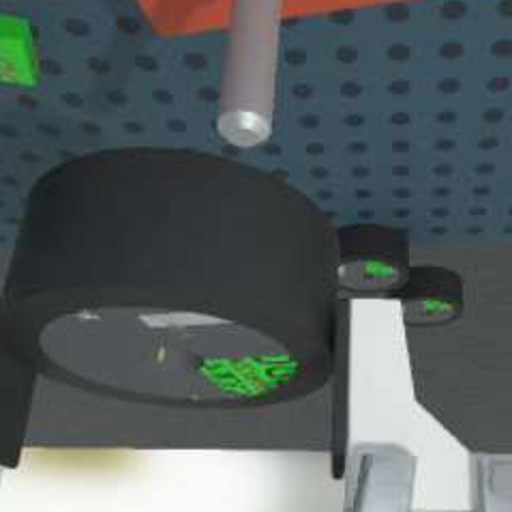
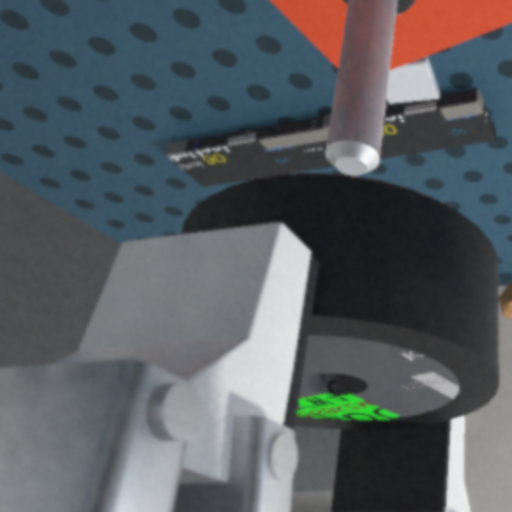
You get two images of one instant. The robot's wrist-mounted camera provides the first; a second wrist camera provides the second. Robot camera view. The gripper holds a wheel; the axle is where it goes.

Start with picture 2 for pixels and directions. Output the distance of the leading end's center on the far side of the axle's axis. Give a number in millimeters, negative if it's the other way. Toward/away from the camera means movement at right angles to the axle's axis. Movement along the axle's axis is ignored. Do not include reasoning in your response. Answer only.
-7.8
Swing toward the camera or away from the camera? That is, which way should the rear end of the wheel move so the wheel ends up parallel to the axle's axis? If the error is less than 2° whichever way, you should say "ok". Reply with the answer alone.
ok
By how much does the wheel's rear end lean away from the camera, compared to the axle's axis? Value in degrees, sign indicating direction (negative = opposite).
-1
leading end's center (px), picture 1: (188, 238)
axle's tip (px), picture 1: (243, 137)
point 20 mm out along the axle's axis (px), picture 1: (233, 236)
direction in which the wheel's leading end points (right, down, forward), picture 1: [0.03, -0.91, 0.42]
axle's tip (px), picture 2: (351, 166)
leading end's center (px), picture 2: (346, 261)
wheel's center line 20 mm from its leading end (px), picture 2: (335, 380)
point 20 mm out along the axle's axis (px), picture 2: (338, 264)
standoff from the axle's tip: 23.4 mm
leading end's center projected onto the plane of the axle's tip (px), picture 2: (361, 141)
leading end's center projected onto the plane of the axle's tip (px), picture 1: (203, 118)
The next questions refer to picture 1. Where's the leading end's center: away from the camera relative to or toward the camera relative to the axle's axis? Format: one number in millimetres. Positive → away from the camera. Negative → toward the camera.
-3.5
